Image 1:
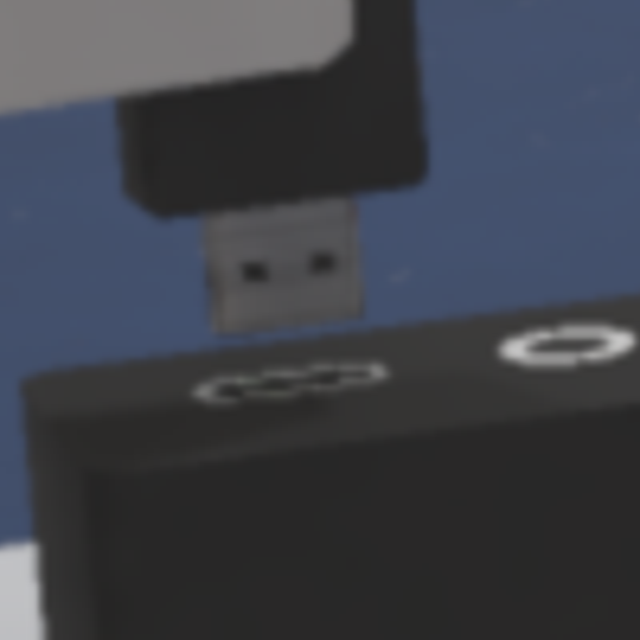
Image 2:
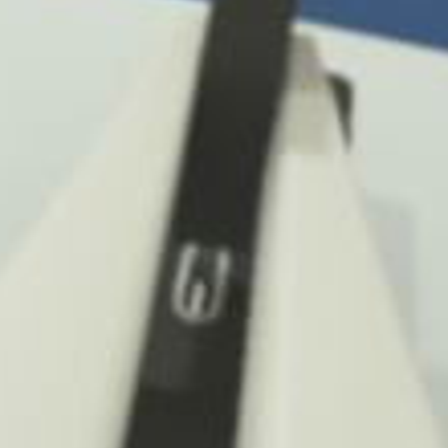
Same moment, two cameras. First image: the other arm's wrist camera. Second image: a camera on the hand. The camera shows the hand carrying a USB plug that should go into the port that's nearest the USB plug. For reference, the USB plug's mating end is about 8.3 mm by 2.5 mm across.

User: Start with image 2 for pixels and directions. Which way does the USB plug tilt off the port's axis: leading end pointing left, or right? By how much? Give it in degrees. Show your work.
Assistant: Leading end at (207, 254)
20 mm back along its center line: (238, 81)
If it were straight, that would be at (246, 82)
The difference has a component of 8.3 px left
At about 10.64 px/mm, that's 8.3 / 10.64 = 0.8 mm
Its top leans asin(0.8 / 20) = 2° that way, so its leading end points right
So: right, 2 degrees
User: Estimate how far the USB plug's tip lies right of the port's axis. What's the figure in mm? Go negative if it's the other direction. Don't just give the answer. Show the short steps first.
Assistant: Leading end at (207, 254), port at (201, 280)
Gap along the axis ≈ 3.1 mm
Pushed straight in, it lands at (201, 279)
Its miss has a component of 0.1 px right
Scale that way ≈ 10.13 px/mm
Offset = 0.1 / 10.13 = 0.0 mm
So: 0.0
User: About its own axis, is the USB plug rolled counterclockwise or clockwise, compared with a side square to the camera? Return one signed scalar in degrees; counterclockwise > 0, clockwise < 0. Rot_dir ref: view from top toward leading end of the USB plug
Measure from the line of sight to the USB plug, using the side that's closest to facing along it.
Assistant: 1
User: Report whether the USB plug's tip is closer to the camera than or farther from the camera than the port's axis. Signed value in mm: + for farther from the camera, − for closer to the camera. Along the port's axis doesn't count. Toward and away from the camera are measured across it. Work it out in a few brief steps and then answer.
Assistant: Image 2: leading end at (207, 254), port at (201, 280)
Image 1: leading end at (288, 325), port at (290, 382)
Let g be the gap along the axis, d the offset away from image 2's camera, and s the offset to the right in image 2
s ≈ 0.0 mm
In image 2 it looks 2.3 mm out along the axis: 0.73 g + 0.68 d = 2.3
In image 1 it looks 0.1 mm across the axis (right is positive): 0.99 d + 0.16 s = 0.1
Solving: g = 3.1 mm, d = 0.1 mm
So: 0.1
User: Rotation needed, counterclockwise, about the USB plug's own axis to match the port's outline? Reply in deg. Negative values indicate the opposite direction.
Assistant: -2
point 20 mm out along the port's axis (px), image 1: (260, 9)
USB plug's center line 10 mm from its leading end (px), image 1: (272, 138)
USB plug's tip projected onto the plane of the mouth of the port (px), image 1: (293, 382)
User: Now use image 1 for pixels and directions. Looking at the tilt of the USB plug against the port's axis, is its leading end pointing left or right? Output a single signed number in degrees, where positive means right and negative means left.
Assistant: 0
